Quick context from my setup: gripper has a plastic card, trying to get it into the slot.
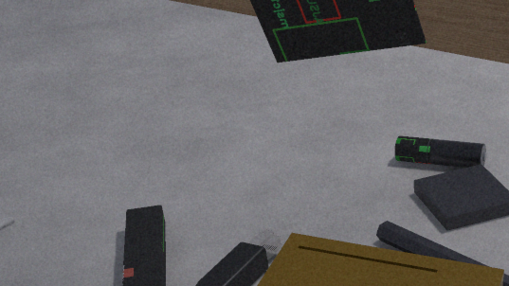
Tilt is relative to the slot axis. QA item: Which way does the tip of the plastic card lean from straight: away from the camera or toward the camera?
The tip leans 7° away from the camera.

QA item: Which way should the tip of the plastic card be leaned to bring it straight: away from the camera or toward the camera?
The tip should be leaned 7° toward the camera.

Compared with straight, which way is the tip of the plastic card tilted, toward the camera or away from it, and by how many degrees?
Away from the camera, 7°

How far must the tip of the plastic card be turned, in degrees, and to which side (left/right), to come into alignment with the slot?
18 degrees, left

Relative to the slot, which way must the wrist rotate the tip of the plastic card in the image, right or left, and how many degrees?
Left, 18 degrees

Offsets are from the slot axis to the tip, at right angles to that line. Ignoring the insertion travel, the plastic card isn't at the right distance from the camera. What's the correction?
Bring it closer to the camera.

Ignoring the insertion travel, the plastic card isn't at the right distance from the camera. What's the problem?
It's too far from the camera.

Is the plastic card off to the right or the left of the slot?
It's off to the left.

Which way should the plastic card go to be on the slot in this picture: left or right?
right

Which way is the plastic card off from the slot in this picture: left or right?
left
